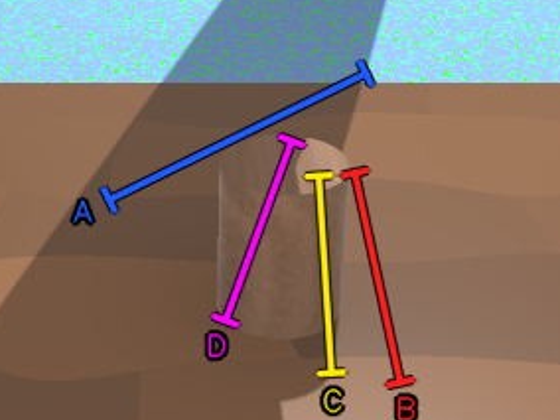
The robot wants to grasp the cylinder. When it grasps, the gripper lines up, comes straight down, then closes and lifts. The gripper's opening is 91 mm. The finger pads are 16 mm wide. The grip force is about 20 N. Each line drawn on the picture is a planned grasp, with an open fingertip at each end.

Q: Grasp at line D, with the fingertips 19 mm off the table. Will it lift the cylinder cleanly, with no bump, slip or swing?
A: Yes.
